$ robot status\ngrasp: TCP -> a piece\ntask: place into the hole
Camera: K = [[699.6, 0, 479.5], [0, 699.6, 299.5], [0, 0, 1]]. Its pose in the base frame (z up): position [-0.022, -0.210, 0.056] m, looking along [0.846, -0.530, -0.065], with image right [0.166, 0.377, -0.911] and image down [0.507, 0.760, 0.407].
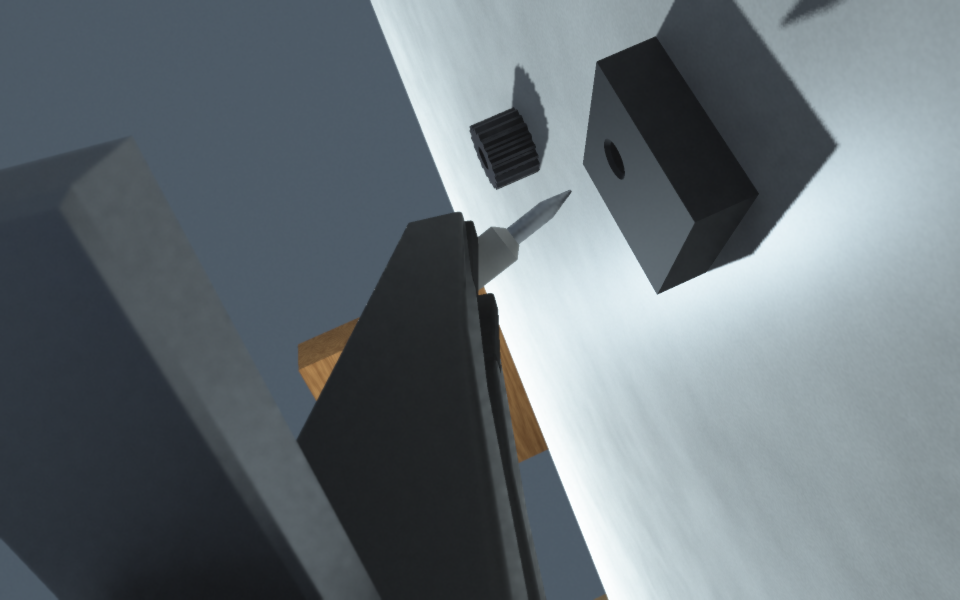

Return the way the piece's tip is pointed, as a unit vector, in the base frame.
[-0.25, -0.13, -0.96]

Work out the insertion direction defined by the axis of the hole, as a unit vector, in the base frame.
[0.00, 0.00, -1.00]

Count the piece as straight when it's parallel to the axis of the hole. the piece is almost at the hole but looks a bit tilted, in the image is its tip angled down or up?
its tip is angled up.

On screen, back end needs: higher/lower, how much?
Higher, 15°

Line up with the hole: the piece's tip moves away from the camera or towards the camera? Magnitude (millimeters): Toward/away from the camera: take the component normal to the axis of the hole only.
1.6 mm away

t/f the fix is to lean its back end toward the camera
true

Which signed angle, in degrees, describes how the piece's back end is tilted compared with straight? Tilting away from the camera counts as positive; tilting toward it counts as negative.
+7°

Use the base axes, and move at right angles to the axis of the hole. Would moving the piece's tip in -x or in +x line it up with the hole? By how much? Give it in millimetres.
0.0 mm

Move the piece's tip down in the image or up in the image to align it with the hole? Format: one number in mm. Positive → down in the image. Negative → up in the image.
-2.2

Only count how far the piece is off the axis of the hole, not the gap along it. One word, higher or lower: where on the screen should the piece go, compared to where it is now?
higher

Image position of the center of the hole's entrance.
[614, 159]

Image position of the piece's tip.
[571, 190]

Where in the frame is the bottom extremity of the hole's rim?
[620, 175]

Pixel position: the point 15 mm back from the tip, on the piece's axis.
[509, 238]

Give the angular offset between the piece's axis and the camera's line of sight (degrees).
83

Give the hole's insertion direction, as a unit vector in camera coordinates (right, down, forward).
[0.91, -0.41, 0.07]

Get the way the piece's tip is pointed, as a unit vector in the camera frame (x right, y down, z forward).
[0.78, -0.61, -0.08]

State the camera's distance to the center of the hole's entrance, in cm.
14.3 cm

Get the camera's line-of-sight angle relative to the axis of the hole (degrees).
72

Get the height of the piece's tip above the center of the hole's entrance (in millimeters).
10.8

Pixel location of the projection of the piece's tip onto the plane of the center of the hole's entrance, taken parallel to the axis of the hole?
[620, 168]
